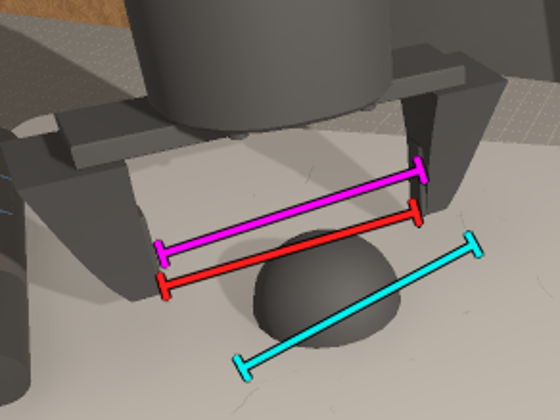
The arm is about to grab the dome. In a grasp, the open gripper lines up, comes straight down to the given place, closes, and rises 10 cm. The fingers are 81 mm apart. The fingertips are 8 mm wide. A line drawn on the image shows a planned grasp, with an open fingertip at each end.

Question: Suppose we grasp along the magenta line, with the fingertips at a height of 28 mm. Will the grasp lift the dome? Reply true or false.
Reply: false
